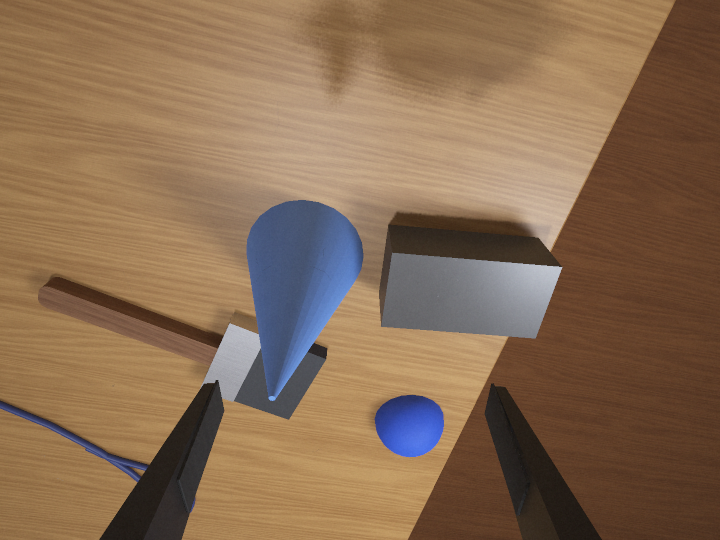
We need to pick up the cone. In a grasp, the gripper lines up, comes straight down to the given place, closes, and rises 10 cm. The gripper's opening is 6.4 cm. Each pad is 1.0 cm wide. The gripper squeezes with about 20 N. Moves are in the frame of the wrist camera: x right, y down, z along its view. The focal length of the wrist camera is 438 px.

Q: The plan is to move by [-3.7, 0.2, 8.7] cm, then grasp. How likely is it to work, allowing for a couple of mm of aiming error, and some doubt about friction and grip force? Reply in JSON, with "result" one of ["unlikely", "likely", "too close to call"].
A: {"result": "too close to call"}

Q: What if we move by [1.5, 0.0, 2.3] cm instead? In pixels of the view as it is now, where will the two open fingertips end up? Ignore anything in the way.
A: [297, 372] and [515, 375]

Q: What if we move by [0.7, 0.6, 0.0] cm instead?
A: [249, 421] and [515, 424]

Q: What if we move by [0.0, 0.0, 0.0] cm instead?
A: [221, 395] and [487, 398]

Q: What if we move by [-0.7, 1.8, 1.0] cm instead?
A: [208, 453] and [450, 455]

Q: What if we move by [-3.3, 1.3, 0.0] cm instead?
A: [83, 449] and [350, 452]

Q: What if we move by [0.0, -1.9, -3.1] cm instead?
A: [164, 333] and [540, 337]

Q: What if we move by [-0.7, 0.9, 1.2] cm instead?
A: [207, 417] and [446, 419]

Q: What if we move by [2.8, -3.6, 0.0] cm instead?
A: [336, 243] and [601, 247]
